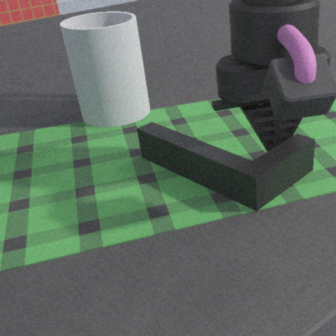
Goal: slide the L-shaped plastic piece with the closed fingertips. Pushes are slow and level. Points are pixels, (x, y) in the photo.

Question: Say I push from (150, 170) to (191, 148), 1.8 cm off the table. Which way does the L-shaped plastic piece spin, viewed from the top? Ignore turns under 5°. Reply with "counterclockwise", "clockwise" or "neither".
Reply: clockwise
